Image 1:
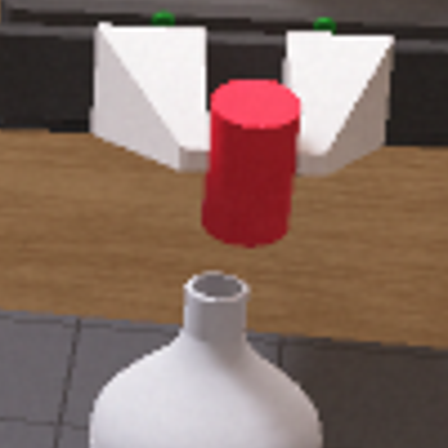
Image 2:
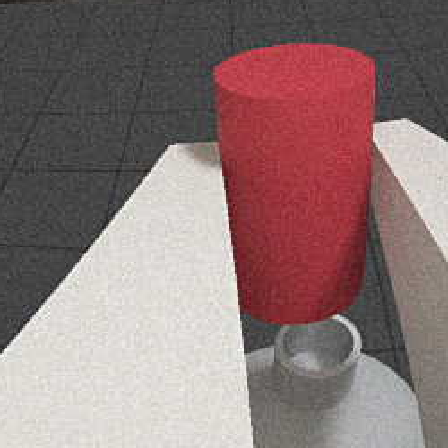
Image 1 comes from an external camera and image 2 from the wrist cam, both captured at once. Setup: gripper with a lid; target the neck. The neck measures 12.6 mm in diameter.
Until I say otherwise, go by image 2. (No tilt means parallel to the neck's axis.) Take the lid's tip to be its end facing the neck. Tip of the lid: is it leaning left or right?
Right.
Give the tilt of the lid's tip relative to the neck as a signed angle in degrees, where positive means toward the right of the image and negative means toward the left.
+2°
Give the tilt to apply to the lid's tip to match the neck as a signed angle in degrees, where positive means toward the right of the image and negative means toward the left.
-2°
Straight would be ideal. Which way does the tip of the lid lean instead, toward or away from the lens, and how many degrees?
Toward the lens, 8°
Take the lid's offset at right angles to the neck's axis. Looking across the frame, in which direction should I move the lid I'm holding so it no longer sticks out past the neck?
To the right.
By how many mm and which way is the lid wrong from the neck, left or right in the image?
4 mm left
